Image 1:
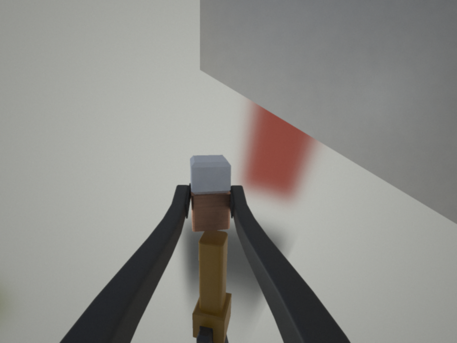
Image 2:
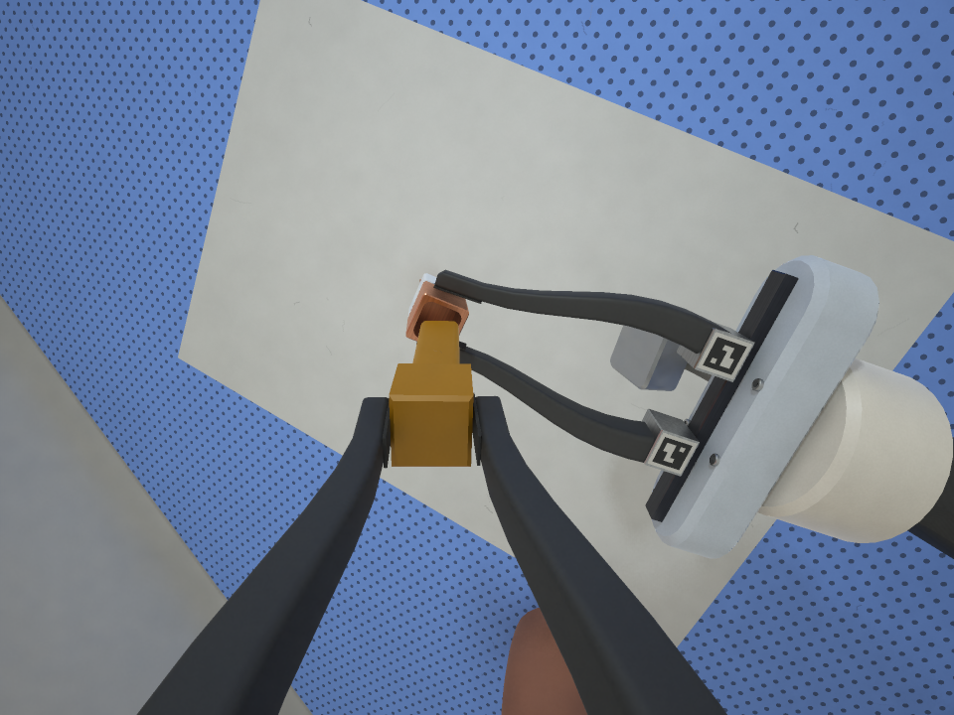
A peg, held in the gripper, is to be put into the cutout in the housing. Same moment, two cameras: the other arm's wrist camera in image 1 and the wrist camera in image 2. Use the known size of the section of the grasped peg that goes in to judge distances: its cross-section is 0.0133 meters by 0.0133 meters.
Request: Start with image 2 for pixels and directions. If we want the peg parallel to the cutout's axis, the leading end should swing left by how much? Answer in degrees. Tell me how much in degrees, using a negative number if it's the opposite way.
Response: 3
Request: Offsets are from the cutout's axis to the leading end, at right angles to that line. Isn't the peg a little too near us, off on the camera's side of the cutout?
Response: No
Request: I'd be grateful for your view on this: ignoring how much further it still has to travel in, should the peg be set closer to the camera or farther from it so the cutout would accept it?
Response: closer
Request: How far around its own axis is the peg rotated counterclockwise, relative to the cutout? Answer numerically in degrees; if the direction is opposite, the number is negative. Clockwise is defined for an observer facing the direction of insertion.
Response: 23
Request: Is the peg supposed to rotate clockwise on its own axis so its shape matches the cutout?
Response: yes
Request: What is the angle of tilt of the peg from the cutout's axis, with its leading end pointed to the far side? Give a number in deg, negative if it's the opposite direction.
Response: 1
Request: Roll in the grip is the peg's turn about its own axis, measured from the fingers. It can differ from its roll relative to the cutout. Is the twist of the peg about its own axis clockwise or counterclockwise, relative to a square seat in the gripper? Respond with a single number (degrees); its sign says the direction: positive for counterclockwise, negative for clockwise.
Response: 0
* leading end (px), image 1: (213, 236)
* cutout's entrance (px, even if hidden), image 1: (209, 221)
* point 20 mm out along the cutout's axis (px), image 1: (209, 254)
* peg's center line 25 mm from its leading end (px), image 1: (213, 274)
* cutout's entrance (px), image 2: (437, 324)
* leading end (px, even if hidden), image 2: (439, 338)
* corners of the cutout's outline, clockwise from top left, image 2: (426, 299), (464, 314), (447, 349), (410, 334)
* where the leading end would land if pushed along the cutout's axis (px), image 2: (439, 330)
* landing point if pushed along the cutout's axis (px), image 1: (213, 223)
